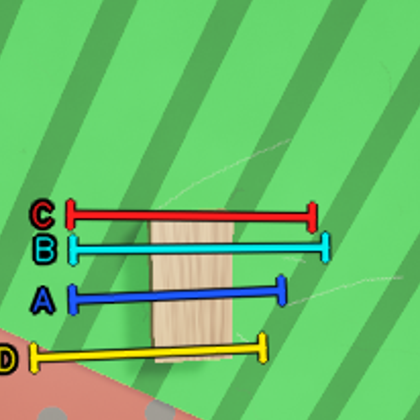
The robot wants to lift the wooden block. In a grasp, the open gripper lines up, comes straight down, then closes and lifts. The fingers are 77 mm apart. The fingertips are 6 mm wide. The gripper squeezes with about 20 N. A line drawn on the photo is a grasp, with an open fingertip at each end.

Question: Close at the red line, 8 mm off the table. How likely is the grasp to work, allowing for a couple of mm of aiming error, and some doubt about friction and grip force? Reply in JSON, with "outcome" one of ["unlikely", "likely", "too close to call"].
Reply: {"outcome": "likely"}
